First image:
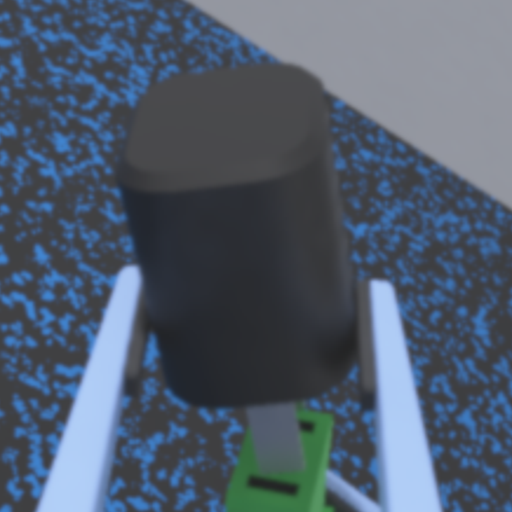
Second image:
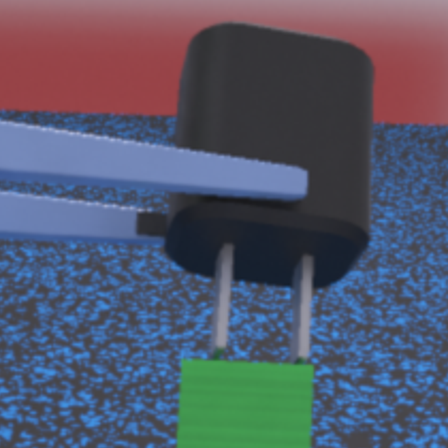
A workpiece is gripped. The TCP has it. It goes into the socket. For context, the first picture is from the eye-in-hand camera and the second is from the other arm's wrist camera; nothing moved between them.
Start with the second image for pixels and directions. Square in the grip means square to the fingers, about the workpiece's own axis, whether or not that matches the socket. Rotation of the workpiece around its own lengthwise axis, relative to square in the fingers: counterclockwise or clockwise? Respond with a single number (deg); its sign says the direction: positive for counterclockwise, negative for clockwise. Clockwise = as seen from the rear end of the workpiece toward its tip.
0
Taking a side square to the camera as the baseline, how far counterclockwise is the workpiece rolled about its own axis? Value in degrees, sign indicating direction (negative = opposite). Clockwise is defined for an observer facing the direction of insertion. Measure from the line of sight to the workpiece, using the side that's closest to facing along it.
11
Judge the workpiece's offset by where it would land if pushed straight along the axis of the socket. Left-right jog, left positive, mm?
2 mm
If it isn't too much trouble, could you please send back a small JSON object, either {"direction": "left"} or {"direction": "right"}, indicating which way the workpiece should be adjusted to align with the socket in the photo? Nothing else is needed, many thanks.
{"direction": "left"}
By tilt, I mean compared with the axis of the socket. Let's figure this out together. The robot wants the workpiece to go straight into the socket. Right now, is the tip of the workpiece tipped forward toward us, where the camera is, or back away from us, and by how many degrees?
Forward toward us, 12 degrees.
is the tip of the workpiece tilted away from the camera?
no
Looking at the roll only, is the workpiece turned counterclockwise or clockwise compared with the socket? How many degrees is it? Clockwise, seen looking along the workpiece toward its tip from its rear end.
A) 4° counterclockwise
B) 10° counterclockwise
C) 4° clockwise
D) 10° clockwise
B
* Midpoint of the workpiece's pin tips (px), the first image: [283, 440]
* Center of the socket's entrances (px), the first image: [281, 453]
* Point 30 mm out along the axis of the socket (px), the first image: [295, 285]
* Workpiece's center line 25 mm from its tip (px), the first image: [256, 297]
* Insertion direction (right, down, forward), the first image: [-0.05, 0.86, 0.51]
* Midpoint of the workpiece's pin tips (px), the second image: [258, 360]
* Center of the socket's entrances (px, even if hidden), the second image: [247, 367]
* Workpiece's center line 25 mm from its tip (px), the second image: [266, 215]
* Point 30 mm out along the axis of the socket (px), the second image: [256, 177]
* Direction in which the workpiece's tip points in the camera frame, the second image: [-0.06, 0.93, -0.36]
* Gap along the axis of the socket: 1 mm
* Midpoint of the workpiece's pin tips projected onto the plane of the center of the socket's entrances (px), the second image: [258, 367]
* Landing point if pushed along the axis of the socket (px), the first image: [283, 445]
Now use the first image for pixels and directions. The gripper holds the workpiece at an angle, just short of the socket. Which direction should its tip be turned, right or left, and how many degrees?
Left, 12 degrees
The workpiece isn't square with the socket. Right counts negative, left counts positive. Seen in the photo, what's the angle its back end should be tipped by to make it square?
-12°
